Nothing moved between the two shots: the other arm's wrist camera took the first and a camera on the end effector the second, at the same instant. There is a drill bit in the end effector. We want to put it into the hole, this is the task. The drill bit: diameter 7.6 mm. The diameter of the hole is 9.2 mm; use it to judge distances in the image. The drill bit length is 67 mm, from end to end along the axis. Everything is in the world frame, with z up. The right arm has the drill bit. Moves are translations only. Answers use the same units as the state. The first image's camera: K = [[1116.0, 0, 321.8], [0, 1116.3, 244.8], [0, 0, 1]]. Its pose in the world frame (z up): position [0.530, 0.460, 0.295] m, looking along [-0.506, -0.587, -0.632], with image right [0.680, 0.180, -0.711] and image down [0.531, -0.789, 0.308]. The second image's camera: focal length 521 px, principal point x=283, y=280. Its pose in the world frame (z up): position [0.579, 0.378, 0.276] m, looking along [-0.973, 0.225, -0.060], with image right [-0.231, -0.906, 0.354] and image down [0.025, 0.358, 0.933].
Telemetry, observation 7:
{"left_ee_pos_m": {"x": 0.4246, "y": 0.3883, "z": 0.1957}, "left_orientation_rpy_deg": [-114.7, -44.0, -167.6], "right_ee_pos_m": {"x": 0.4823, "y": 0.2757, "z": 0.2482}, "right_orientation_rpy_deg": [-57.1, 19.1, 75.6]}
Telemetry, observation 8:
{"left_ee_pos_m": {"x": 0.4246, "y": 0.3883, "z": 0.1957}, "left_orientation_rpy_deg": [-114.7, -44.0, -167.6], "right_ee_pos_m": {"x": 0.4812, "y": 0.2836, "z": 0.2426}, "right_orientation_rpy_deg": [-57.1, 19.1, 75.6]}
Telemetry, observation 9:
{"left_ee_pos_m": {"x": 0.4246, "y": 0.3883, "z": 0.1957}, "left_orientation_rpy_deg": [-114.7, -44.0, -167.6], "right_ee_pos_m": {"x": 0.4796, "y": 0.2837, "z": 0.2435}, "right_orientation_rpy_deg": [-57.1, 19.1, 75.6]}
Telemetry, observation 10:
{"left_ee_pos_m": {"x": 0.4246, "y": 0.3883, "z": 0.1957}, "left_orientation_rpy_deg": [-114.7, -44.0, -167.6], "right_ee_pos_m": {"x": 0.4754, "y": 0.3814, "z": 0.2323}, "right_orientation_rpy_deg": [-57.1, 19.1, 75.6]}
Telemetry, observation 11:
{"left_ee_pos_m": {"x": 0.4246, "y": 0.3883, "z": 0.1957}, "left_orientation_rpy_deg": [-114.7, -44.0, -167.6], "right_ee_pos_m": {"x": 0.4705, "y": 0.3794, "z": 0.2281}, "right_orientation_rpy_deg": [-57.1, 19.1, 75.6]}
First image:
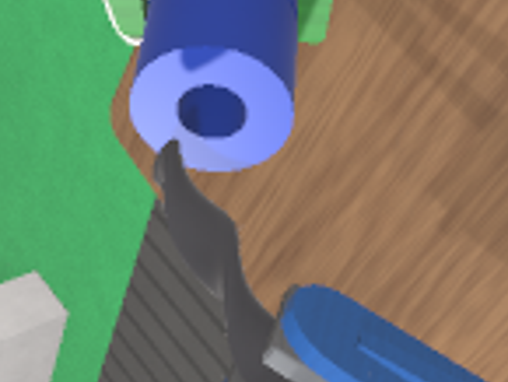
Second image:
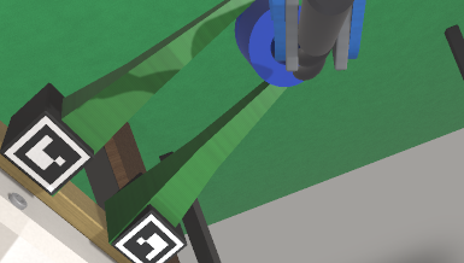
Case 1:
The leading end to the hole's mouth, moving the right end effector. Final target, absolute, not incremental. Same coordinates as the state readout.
{"x": 0.4674, "y": 0.3822, "z": 0.2187}
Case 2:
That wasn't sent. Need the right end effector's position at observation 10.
{"x": 0.4754, "y": 0.3814, "z": 0.2323}
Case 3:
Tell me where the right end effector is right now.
{"x": 0.4705, "y": 0.3794, "z": 0.2281}
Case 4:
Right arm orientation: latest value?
[-57.1, 19.1, 75.6]
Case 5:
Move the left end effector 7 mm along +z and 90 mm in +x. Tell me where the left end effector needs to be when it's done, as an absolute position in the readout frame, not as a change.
{"x": 0.5146, "y": 0.3883, "z": 0.2027}
